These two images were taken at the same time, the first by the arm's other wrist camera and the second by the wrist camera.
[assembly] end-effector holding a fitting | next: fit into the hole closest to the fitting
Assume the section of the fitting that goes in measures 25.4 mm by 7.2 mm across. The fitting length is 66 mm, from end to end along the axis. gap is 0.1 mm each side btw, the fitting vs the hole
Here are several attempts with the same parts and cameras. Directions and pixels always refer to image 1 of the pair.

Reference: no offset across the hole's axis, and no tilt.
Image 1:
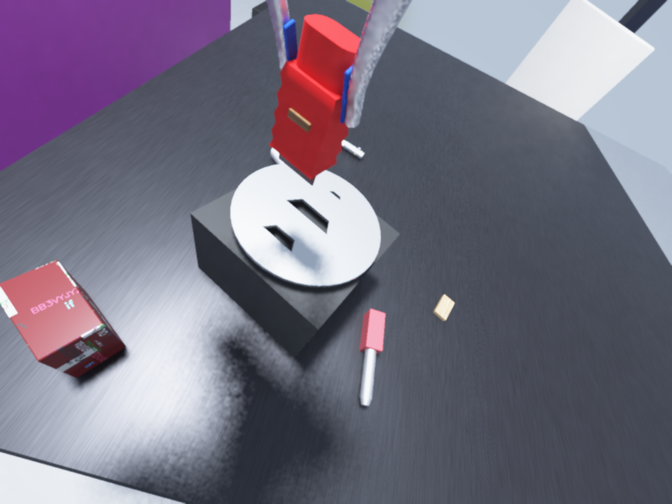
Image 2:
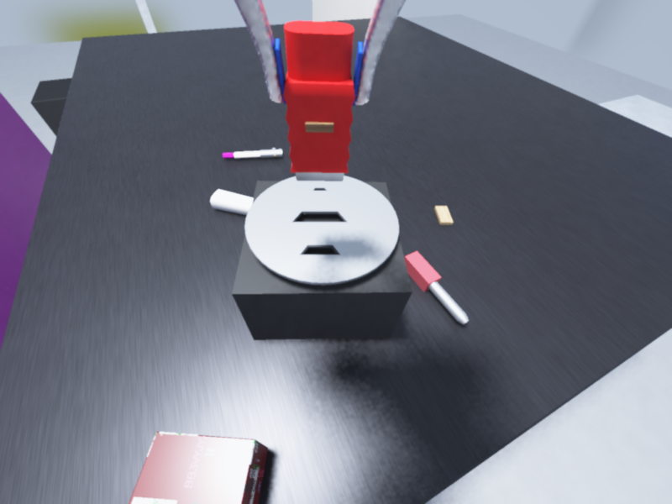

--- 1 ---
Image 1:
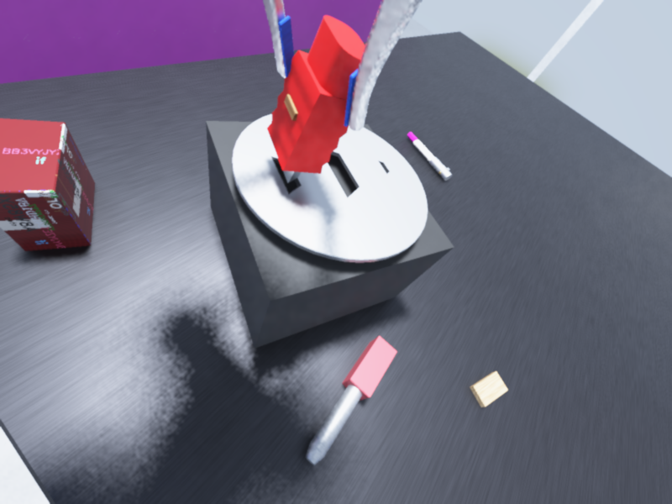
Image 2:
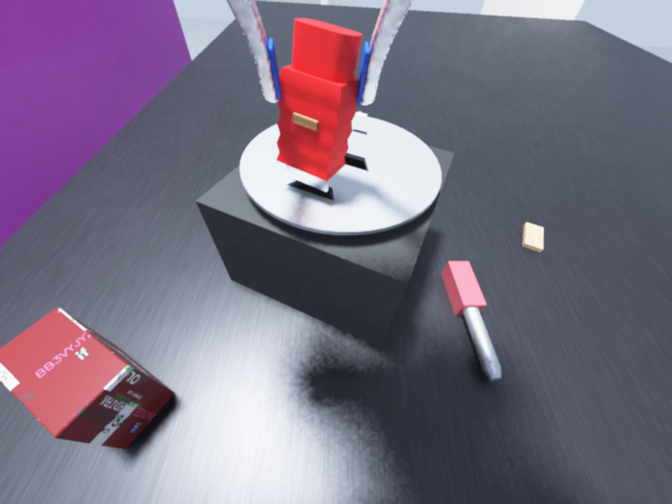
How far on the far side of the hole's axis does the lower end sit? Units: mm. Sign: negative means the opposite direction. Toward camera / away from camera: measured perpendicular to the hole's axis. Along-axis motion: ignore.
2
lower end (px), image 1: [286, 165]

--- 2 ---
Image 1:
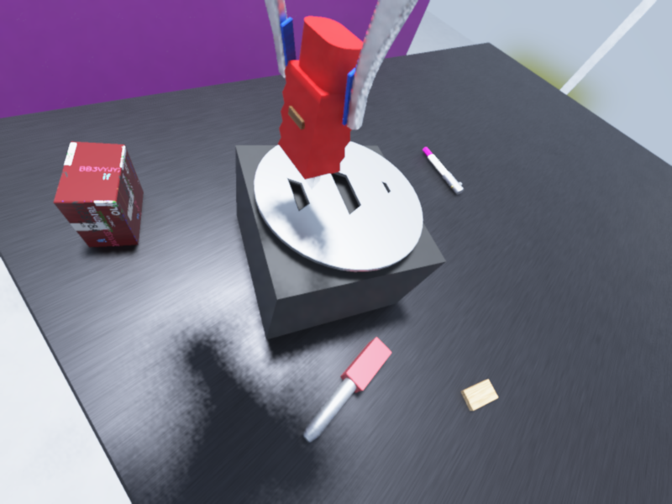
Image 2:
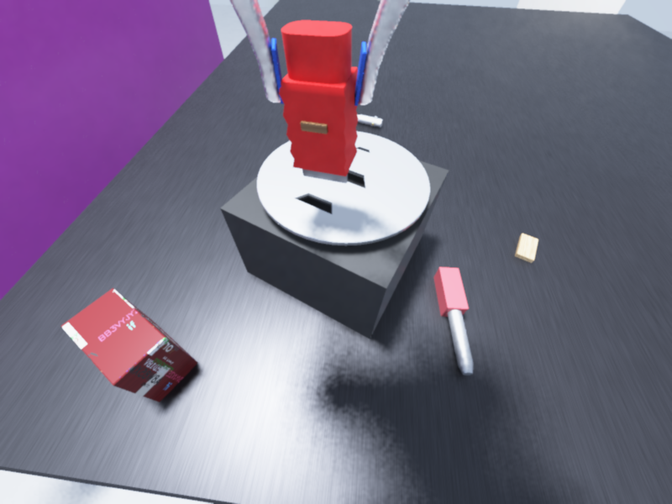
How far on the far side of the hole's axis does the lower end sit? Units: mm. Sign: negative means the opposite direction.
-11
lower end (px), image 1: [306, 173]

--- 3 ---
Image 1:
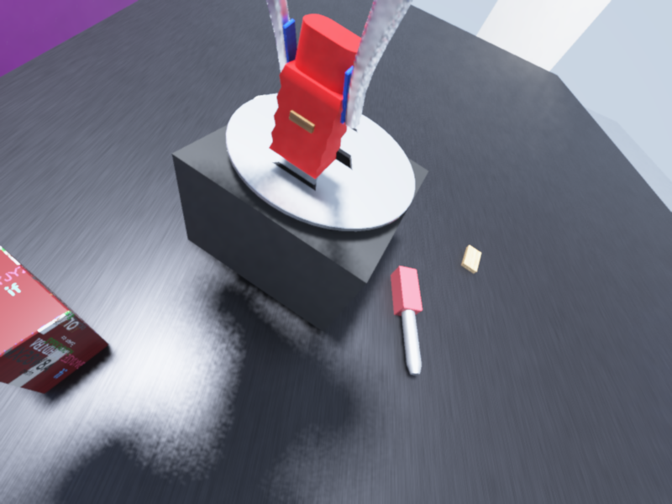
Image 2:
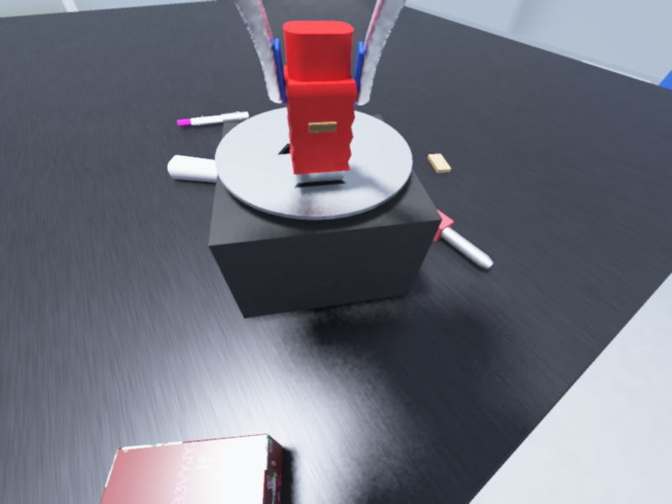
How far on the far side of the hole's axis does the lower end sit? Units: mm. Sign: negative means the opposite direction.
0
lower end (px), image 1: [299, 169]
